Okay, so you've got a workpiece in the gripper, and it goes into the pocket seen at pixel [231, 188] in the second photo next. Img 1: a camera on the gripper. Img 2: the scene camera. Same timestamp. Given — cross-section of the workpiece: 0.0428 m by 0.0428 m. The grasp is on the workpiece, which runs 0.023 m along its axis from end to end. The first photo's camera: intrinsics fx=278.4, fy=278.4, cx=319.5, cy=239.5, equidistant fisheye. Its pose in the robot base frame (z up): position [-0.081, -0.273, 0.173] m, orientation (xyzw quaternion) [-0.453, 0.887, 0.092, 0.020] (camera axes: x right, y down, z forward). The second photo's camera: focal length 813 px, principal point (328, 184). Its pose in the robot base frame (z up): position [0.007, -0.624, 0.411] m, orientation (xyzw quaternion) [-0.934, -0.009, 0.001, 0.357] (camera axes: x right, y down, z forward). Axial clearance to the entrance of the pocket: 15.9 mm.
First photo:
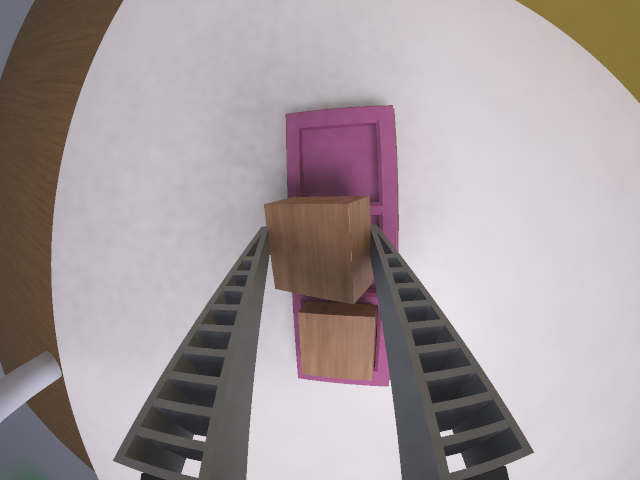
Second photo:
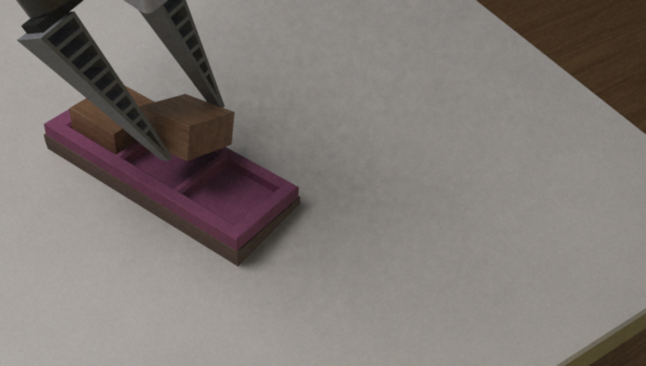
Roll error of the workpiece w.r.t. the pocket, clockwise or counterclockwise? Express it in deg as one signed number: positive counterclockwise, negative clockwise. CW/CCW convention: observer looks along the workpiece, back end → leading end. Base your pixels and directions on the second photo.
0
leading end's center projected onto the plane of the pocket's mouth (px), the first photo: (336, 234)

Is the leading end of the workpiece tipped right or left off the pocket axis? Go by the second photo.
left

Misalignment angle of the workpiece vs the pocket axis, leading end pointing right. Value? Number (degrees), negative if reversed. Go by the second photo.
-6
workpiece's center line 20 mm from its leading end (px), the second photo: (187, 113)
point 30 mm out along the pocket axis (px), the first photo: (325, 154)
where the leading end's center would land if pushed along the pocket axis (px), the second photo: (186, 160)
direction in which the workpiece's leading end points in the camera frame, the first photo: [0.50, -0.26, 0.82]
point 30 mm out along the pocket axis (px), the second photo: (230, 152)

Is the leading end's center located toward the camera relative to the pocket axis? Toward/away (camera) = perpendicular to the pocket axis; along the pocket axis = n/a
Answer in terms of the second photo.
no

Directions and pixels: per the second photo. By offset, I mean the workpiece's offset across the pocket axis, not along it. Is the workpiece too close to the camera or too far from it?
Too far
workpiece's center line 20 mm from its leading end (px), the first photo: (309, 250)
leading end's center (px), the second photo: (185, 142)
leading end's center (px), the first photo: (331, 238)

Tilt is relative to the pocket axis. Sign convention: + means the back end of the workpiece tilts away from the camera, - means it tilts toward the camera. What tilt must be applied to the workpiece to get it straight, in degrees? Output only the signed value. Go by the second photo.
-18

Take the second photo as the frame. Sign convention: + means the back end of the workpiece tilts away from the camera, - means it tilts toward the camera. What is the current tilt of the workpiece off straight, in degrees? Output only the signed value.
+18
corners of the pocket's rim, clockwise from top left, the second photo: (181, 191), (227, 156), (279, 185), (235, 223)
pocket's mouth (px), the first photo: (337, 162)
